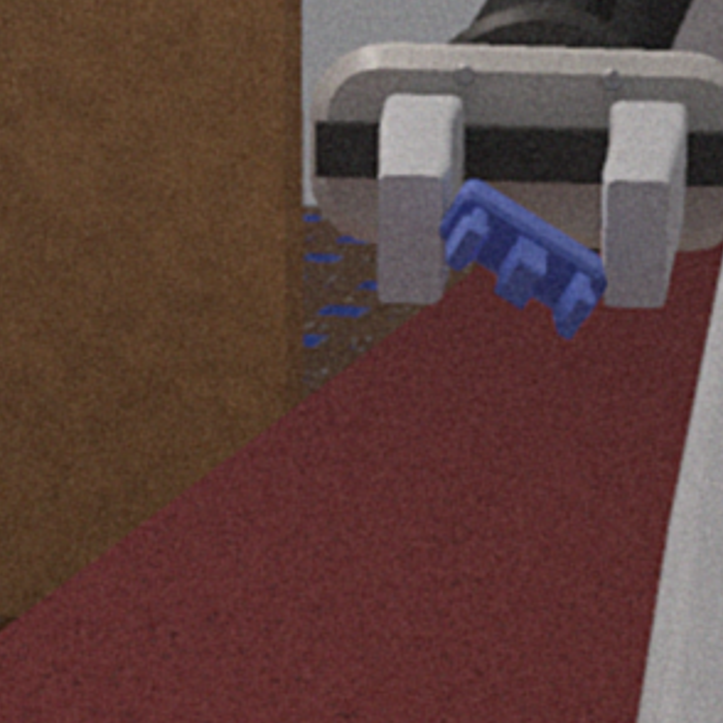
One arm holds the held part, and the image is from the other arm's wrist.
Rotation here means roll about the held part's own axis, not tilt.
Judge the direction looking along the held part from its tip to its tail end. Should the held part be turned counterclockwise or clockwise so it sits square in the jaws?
Counterclockwise
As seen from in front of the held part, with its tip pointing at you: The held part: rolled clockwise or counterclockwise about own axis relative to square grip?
Clockwise
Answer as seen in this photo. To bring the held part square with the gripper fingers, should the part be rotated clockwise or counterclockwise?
Counterclockwise
